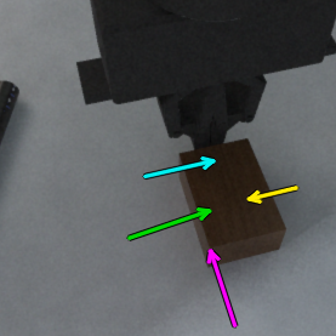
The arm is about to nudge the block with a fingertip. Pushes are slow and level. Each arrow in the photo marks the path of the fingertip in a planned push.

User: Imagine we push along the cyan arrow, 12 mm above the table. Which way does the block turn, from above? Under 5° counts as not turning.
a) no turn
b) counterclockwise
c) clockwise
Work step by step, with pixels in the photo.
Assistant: The push goes from (145, 176) to (213, 161).
In the photo, it goes mostly right.
The center of mass is at (228, 200).
The push's line passes above the center of mass.
Pushing right, above the center of mass, turns it clockwise.
Answer: c
